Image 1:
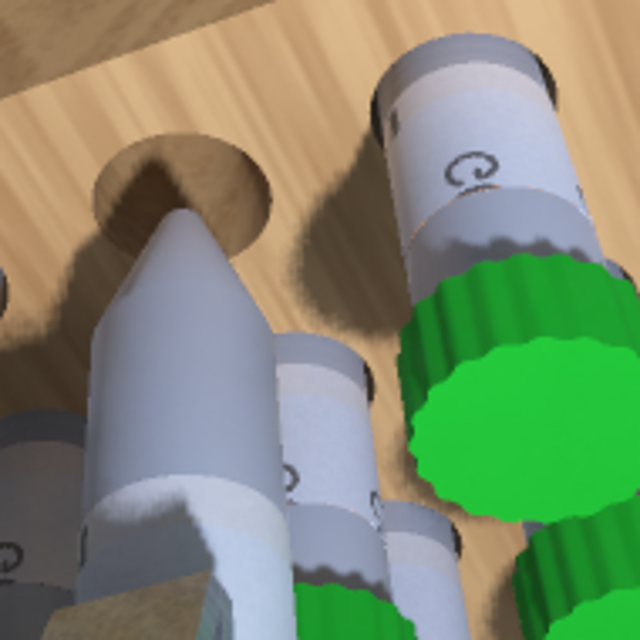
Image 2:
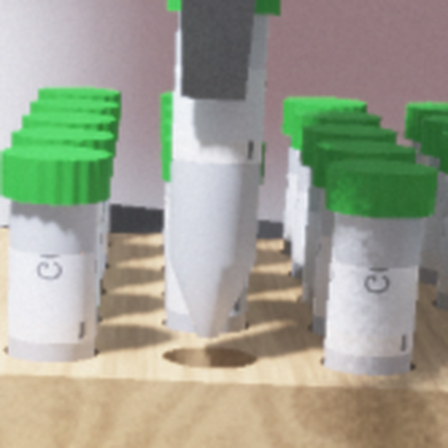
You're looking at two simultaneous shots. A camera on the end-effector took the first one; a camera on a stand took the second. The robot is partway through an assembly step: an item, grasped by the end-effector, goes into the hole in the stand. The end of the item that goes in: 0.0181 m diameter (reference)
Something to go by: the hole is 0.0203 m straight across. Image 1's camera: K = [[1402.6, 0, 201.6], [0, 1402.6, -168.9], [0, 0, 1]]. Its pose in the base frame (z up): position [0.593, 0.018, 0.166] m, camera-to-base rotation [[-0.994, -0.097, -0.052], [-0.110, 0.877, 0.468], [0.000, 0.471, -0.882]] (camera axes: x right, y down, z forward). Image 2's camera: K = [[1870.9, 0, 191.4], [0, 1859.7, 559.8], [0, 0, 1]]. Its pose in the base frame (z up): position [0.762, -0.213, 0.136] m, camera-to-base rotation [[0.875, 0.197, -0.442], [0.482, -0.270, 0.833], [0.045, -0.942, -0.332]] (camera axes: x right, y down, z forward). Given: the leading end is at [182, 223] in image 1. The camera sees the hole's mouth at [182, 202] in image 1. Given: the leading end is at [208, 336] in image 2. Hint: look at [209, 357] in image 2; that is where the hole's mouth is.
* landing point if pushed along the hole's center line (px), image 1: [182, 193]
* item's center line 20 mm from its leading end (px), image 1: [183, 378]
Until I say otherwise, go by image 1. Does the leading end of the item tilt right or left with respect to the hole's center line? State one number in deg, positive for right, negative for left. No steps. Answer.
-1
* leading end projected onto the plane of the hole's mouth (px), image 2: [207, 358]
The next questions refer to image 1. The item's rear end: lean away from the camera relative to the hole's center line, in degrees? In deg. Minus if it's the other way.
2
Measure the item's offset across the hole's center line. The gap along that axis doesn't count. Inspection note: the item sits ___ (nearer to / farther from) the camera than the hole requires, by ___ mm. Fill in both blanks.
Nearer to, 1 mm
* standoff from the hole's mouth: 5 mm
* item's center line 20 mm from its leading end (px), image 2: [212, 241]
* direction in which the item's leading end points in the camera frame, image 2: [-0.04, 0.96, 0.29]
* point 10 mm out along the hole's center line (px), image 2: [212, 311]
